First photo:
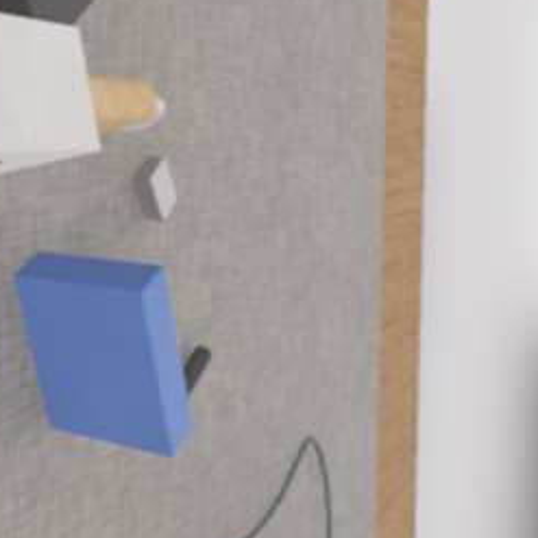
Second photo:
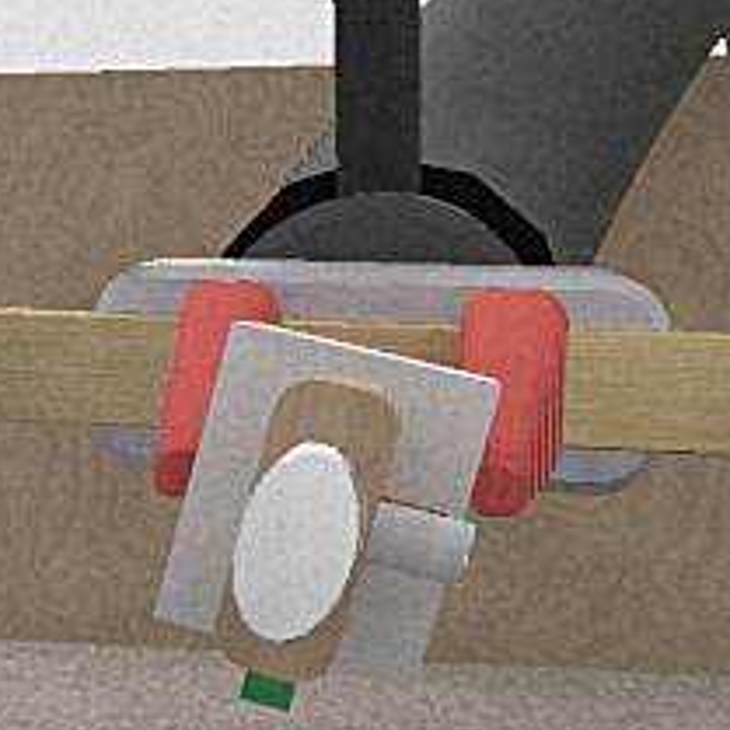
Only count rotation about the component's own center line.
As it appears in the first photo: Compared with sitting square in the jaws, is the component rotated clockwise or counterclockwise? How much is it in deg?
12 deg counterclockwise
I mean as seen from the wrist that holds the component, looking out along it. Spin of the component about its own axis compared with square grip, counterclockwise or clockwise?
Counterclockwise
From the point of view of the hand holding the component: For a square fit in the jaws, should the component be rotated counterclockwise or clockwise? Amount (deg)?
12 deg clockwise
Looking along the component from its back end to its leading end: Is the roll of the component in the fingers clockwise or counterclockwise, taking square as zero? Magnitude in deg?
12 deg counterclockwise
